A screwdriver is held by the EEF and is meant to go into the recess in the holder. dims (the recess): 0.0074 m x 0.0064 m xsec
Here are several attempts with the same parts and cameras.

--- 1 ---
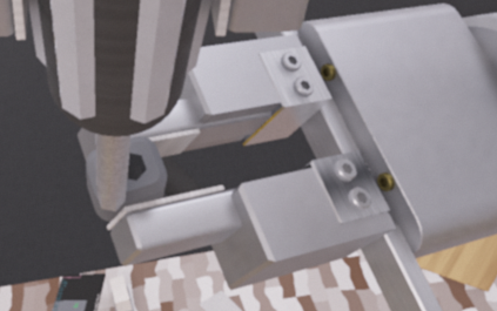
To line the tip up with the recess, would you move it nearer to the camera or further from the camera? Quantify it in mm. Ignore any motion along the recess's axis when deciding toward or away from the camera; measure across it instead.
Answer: Further, 9 mm
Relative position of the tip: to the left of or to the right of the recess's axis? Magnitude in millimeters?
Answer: Left, 4 mm
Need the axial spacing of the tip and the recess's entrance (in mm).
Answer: 2 mm

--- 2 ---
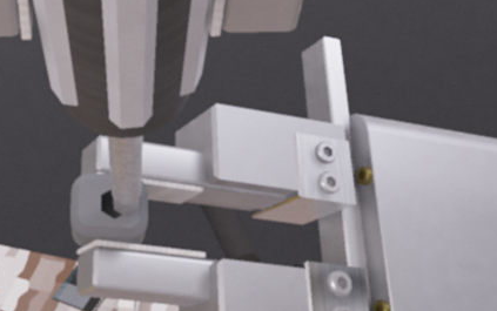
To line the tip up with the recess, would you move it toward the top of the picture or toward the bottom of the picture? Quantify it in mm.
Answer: 0 mm
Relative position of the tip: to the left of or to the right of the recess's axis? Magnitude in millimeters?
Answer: Right, 3 mm
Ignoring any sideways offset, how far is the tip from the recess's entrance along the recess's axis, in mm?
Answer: Can't tell exactly from nearly end-on: probably 0 to 9 mm. A look from the side would settle it.

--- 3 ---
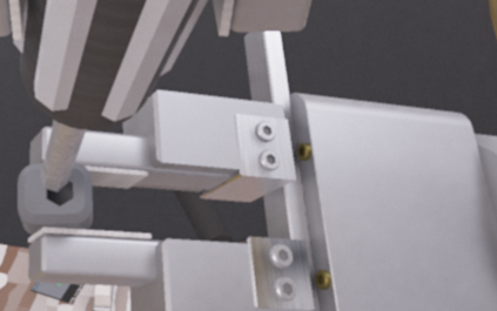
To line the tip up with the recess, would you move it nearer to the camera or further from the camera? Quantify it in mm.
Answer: Nearer, 2 mm
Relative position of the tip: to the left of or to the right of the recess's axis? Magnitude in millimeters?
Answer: Left, 1 mm
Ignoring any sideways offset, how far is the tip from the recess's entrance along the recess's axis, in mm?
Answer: Can't tell exactly from nearly end-on: probably 0 to 15 mm. A look from the side would settle it.

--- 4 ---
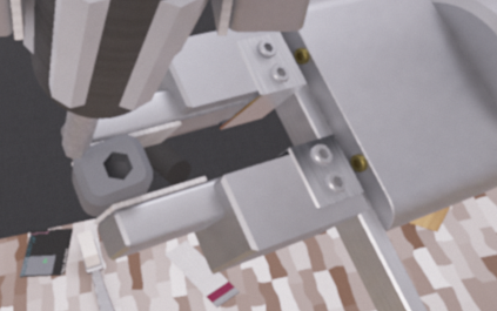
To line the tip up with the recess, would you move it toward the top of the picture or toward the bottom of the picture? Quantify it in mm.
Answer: Down, 3 mm
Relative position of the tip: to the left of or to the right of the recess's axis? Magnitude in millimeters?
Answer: Left, 10 mm
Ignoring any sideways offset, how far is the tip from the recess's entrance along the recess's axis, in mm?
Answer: Can't tell exactly from nearly end-on: probably 0 to 14 mm. A look from the side would settle it.

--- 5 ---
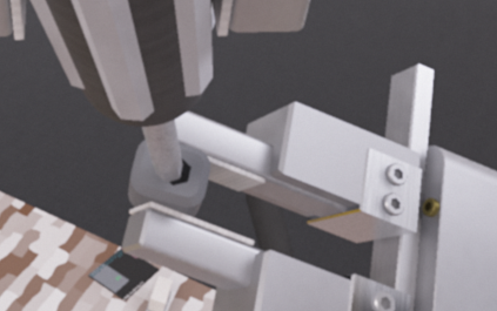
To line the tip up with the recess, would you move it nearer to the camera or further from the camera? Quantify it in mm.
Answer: Further, 1 mm
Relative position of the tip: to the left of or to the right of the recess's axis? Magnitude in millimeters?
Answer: Left, 2 mm
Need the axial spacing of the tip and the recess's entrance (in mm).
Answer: 2 mm

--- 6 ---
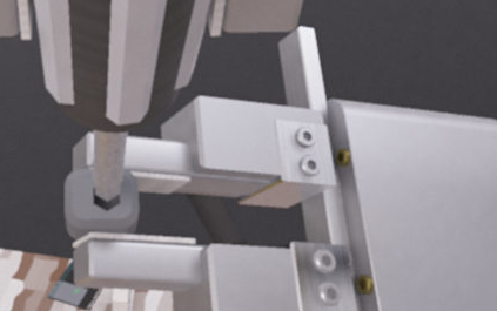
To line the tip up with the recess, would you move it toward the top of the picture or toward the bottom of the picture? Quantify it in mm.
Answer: 0 mm
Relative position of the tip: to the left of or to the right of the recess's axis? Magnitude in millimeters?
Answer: 0 mm
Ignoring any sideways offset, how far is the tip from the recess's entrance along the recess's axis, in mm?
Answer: Can't tell exactly from nearly end-on: probably 0 to 17 mm. A look from the side would settle it.

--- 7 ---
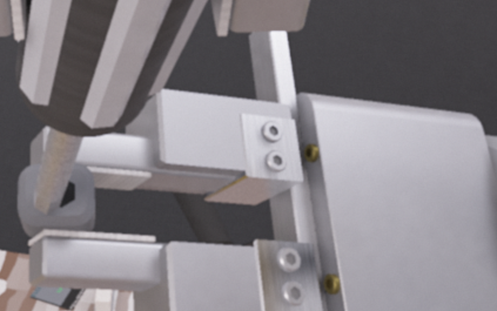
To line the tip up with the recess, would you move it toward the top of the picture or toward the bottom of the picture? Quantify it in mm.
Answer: Up, 2 mm
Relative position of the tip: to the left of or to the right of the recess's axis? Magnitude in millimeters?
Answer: Left, 3 mm
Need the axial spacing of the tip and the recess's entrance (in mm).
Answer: 1 mm

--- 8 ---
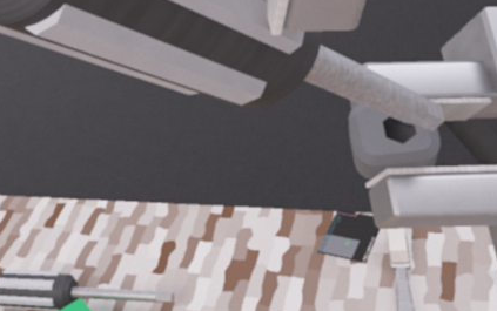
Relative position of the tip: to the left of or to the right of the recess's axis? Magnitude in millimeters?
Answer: Right, 6 mm
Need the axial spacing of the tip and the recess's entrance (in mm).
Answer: 7 mm
